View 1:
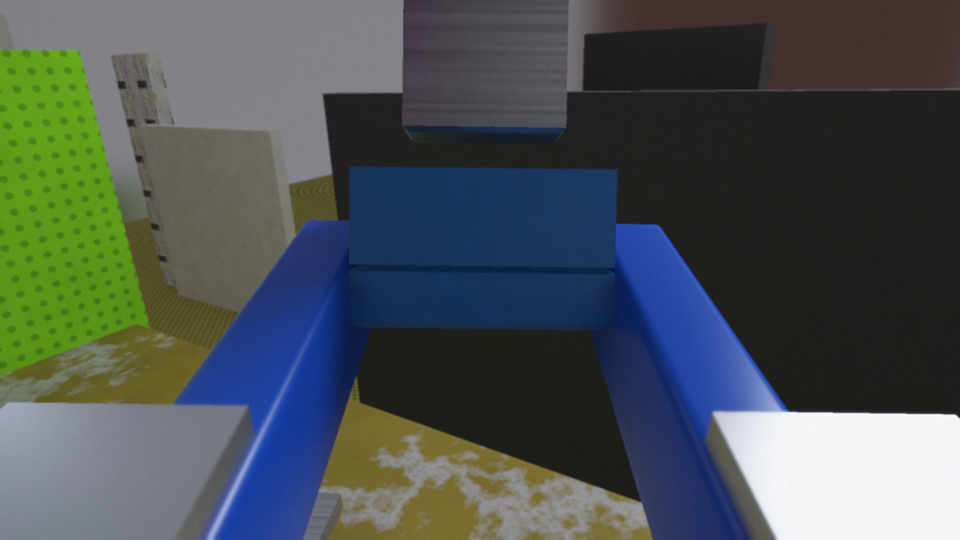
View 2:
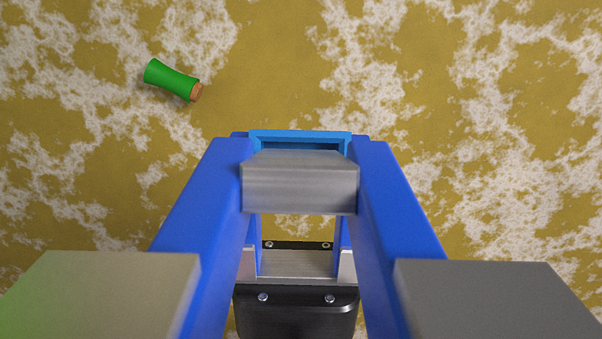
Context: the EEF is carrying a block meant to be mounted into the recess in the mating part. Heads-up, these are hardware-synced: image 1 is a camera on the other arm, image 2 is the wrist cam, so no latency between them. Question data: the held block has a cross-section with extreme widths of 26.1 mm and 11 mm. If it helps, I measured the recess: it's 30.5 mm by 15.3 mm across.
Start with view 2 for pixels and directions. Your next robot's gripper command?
It's lined up and straight, so slide it straight in.
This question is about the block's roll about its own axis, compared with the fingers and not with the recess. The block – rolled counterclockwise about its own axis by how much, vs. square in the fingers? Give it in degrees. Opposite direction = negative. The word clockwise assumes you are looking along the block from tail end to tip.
0.0
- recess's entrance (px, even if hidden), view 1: (483, 178)
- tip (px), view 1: (483, 138)
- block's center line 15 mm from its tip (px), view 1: (485, 48)
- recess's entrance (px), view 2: (299, 162)
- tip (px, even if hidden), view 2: (299, 163)
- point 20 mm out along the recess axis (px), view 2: (299, 168)
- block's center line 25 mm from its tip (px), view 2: (299, 172)
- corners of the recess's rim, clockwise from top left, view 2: (260, 141), (339, 143), (337, 182), (259, 180)
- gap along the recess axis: 6.7 mm
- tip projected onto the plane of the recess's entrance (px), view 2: (299, 162)
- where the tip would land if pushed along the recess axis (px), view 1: (483, 178)
